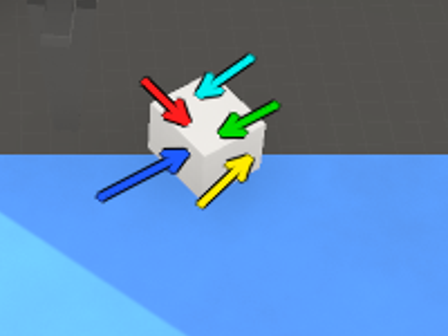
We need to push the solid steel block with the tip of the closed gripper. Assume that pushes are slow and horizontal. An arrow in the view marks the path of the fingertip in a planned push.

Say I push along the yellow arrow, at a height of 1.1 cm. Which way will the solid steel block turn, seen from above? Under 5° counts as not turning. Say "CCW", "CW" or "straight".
CCW
